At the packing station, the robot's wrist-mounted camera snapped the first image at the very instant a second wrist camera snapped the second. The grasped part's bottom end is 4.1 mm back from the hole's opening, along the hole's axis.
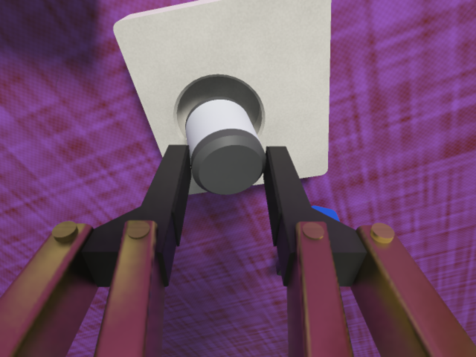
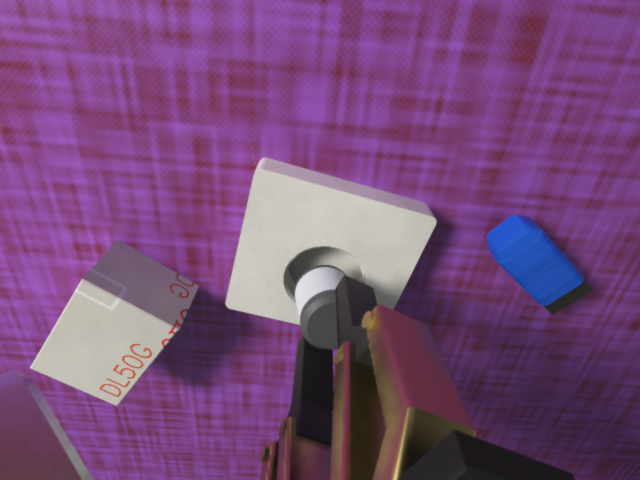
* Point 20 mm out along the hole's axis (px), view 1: x=217, y=146
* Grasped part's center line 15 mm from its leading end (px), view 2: x=327, y=305

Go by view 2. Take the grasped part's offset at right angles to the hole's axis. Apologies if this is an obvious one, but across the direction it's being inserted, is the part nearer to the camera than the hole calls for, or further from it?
further

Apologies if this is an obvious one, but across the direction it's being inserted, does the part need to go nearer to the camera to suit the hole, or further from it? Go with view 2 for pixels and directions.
nearer
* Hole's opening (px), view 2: x=324, y=281
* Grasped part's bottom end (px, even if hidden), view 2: x=321, y=287

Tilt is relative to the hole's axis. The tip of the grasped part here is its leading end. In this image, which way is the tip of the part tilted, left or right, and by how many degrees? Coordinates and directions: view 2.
Left, 9 degrees

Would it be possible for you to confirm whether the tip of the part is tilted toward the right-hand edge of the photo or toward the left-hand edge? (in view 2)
It is tilted toward the left-hand edge.
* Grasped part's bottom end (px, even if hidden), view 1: x=216, y=123
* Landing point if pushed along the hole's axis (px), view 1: x=216, y=118
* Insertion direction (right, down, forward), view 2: [0.01, -0.50, 0.87]
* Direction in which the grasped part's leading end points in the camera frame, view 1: [-0.21, -0.66, 0.72]
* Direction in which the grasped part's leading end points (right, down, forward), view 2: [-0.15, -0.37, 0.92]

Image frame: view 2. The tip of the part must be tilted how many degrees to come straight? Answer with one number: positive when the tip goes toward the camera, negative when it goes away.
+8°
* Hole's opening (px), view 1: x=219, y=120
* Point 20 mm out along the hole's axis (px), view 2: x=324, y=310
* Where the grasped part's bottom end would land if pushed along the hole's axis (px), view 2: x=322, y=282

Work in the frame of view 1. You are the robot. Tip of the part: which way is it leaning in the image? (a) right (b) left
b

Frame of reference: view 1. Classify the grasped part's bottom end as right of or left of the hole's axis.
Left

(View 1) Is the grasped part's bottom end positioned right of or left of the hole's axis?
Left
